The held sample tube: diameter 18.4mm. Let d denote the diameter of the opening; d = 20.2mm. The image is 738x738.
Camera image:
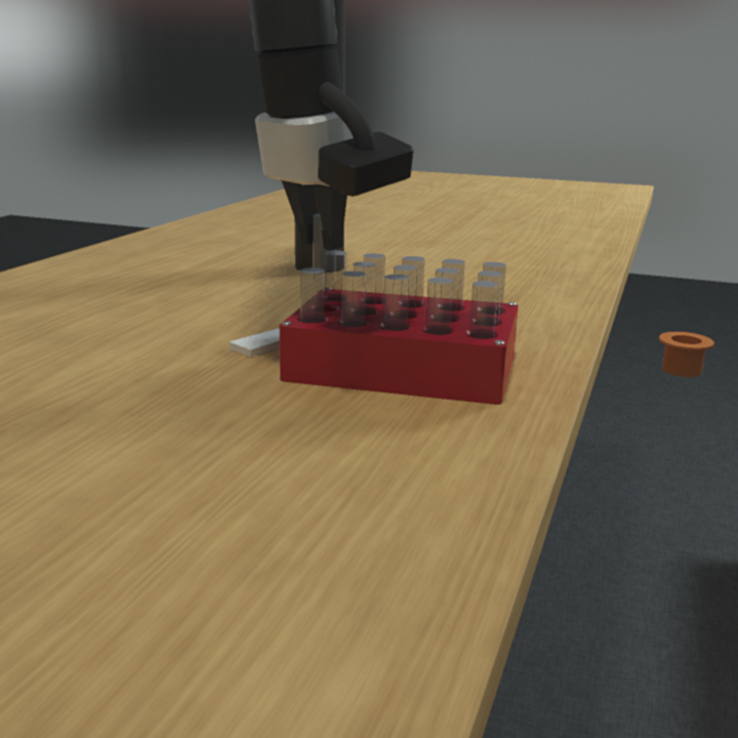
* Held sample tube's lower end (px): (324, 301)
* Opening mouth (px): (324, 307)
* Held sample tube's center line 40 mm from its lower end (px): (324, 252)
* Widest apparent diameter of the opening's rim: 25 px
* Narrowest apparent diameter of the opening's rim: 7 px
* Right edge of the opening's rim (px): (337, 307)
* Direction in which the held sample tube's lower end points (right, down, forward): [-0.01, 0.94, 0.34]
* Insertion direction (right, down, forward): [-0.02, 0.94, 0.34]
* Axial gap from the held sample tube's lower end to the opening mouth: 5.1 mm
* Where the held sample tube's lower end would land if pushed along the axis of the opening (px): (324, 307)
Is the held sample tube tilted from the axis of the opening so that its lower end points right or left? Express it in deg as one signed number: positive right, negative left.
0
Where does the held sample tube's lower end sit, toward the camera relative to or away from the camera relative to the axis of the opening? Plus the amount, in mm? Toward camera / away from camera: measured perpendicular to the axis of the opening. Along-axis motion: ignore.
Can't tell exactly from this view: somewhere between 10.0 mm toward and 3.0 mm away. A closer look or another angle would help.
